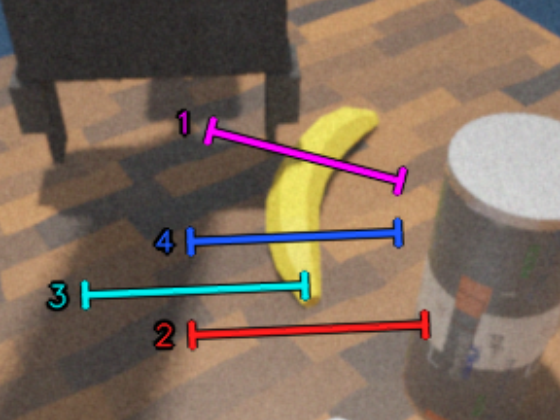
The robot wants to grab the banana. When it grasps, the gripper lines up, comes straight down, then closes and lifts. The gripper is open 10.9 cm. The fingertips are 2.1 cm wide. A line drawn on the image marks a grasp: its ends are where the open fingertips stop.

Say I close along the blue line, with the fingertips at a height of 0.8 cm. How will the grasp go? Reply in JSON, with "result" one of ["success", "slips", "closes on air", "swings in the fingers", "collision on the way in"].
{"result": "success"}
